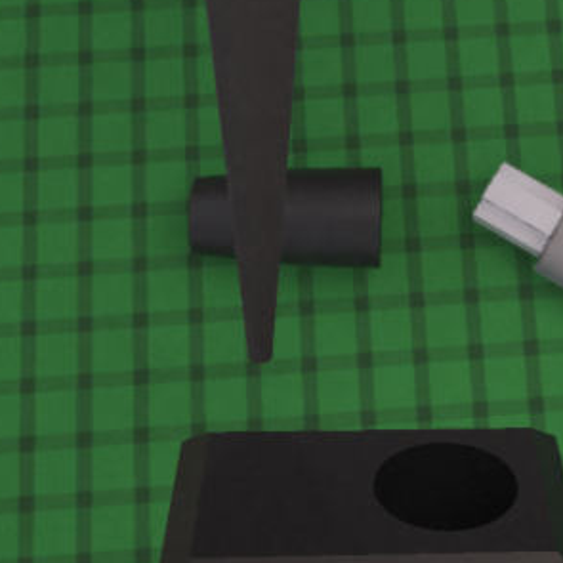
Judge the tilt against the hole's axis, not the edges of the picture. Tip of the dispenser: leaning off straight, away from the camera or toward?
Away

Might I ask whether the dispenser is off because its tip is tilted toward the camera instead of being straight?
No

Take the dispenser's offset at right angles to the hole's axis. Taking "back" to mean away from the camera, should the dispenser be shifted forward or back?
forward

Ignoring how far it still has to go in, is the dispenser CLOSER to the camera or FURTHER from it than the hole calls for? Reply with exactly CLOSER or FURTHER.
FURTHER

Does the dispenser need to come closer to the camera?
Yes.

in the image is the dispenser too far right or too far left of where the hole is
too far left
